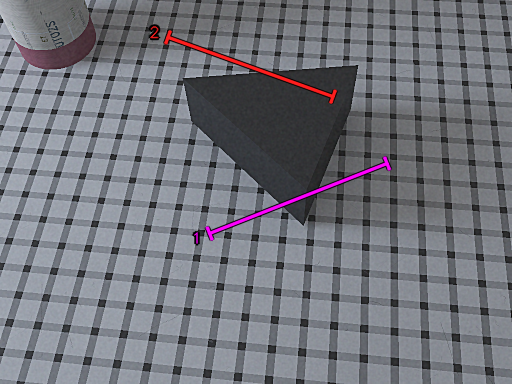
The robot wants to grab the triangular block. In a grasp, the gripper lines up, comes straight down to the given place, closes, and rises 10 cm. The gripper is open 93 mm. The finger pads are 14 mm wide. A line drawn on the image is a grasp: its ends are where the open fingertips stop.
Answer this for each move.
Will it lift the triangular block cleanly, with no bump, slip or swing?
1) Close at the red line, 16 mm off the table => No.
